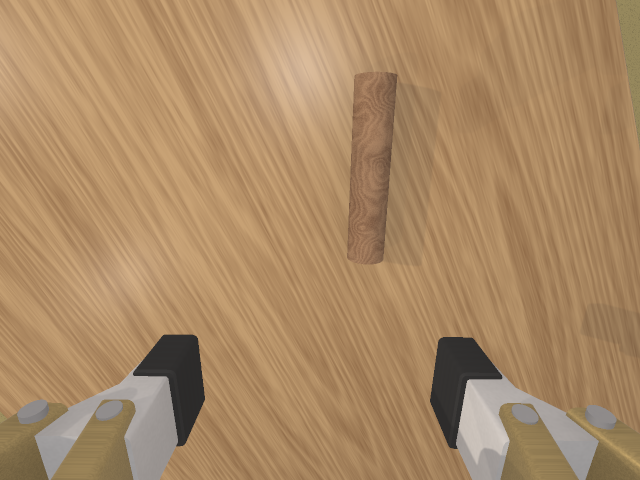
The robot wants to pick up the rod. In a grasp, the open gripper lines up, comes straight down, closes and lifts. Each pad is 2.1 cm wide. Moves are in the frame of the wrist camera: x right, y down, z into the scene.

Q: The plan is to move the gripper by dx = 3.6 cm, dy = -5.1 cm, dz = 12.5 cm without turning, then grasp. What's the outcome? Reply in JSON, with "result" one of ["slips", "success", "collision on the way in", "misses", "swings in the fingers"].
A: {"result": "success"}
